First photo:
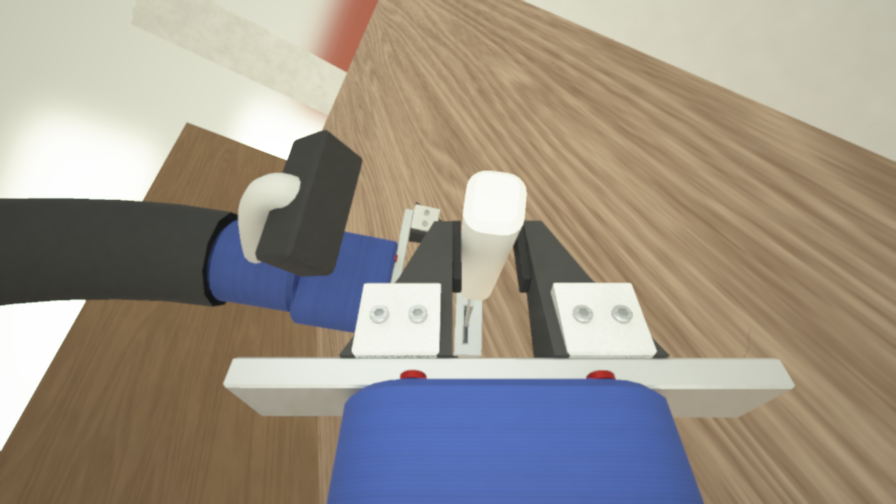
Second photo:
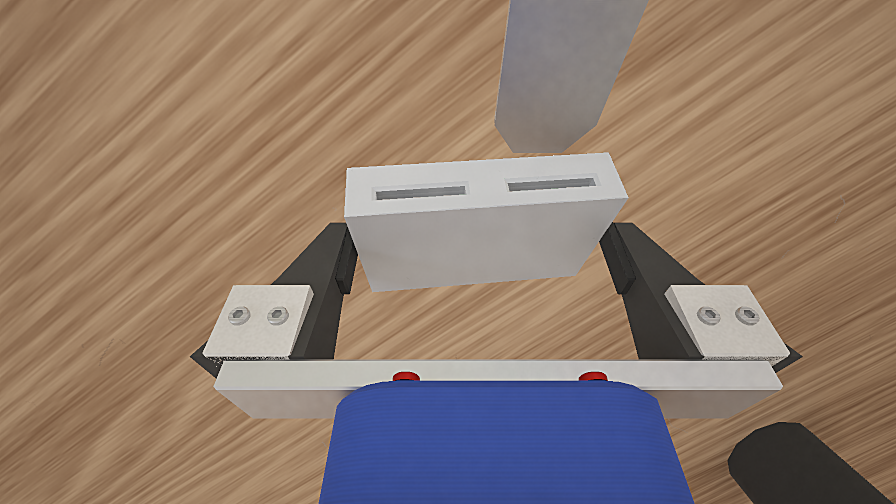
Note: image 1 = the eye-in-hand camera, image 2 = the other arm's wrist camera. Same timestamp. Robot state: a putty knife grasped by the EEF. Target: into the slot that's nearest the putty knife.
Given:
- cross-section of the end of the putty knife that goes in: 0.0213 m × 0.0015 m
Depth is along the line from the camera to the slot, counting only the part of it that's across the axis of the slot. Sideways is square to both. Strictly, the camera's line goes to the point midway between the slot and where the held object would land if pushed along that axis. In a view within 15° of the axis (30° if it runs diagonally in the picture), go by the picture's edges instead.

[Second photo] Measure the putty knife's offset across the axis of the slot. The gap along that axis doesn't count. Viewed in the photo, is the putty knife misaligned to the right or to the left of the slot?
Left
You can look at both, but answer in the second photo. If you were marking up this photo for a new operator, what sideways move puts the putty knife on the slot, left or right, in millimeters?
Right, 5.8 mm
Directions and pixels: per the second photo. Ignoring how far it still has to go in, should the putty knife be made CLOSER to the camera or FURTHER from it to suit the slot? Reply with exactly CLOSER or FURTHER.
FURTHER
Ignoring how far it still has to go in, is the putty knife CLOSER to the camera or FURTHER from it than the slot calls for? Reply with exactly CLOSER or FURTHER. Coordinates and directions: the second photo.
CLOSER
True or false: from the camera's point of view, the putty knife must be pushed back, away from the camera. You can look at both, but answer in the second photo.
True
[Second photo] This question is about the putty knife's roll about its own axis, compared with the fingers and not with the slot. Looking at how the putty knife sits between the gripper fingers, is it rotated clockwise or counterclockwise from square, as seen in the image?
Clockwise
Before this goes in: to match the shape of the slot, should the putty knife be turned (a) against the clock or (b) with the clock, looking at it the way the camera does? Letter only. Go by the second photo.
a
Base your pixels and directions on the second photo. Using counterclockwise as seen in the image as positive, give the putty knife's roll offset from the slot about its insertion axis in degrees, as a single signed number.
-5.5
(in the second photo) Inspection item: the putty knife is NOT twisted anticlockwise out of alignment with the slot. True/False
True
